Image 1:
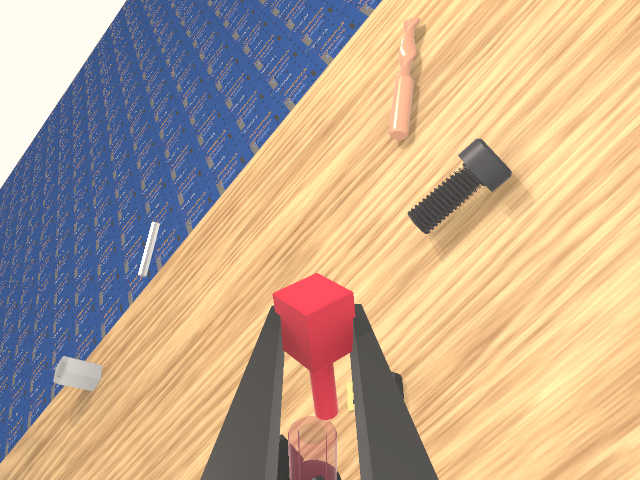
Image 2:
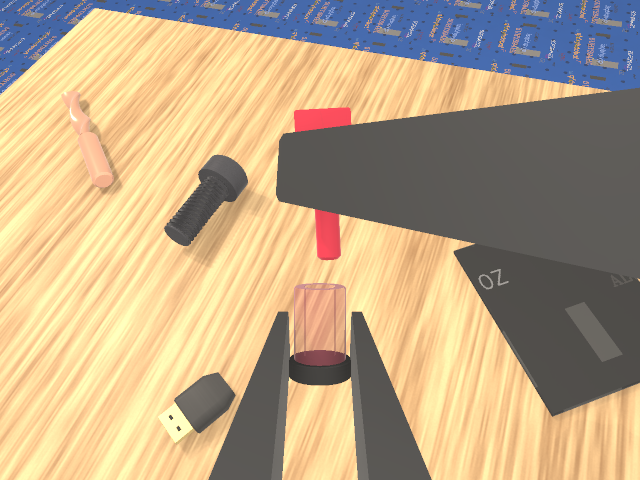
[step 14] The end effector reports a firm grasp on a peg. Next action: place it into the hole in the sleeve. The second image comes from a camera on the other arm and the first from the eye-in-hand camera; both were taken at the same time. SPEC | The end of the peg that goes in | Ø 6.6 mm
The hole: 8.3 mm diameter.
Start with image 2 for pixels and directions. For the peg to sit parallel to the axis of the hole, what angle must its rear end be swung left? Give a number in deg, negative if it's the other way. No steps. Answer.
-3
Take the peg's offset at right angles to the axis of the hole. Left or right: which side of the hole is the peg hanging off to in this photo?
right
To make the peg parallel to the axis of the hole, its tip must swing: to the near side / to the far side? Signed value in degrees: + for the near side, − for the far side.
4
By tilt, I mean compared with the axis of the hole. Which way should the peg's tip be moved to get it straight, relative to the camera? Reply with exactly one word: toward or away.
toward
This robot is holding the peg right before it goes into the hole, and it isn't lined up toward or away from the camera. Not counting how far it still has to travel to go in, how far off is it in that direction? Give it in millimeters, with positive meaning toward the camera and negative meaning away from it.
-3.3 mm
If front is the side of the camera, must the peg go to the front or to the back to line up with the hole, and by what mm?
To the front, 3.3 mm.
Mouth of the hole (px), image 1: (312, 433)
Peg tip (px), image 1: (326, 413)
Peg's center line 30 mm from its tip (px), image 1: (316, 323)
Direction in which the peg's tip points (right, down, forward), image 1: [0.10, 0.90, 0.42]
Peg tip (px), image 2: (329, 258)
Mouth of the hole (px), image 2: (320, 286)
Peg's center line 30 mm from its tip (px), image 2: (323, 148)
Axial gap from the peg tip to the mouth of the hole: 7.2 mm
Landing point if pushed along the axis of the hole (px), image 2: (329, 284)
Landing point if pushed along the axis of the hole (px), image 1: (326, 432)
